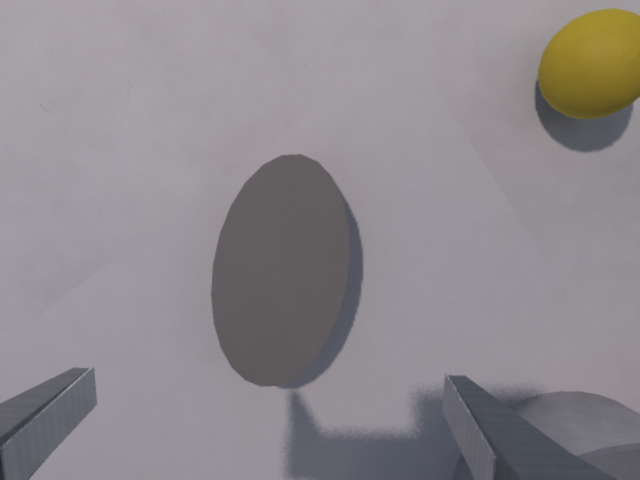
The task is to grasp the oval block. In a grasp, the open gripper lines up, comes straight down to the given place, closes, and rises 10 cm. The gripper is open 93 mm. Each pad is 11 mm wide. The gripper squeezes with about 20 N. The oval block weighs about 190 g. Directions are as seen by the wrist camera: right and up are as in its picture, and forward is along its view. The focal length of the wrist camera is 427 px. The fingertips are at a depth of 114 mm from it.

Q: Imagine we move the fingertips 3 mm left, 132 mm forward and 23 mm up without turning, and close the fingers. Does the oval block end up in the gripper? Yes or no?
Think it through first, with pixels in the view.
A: Open fingertips: (211, 267) and (372, 270)
Their height above the table: 10 mm
Way in: clear.
The fingers overlap it by 20 mm from their tips.
Width at the pads: 71 mm
Once gripped, the pads press on it about 5° from head-on.
Weight: about 190 g
Center of mass: (282, 269), 2 mm horizontally from the middle of where it's gripped
The pads can hold that.
Answer: Yes

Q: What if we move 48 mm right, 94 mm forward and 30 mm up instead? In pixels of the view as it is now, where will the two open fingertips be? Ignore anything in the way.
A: (295, 258) and (486, 262)

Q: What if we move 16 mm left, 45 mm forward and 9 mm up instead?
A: (115, 320) and (364, 325)

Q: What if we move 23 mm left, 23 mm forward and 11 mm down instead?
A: (61, 397) and (351, 402)

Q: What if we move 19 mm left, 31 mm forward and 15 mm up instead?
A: (88, 310) and (360, 315)

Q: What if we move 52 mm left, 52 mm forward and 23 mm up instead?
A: (32, 281) and (270, 286)

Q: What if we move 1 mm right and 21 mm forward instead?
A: (134, 362) and (427, 368)

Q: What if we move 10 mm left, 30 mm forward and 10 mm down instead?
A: (113, 384) and (388, 390)

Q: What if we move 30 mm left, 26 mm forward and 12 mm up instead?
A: (45, 322) and (329, 327)
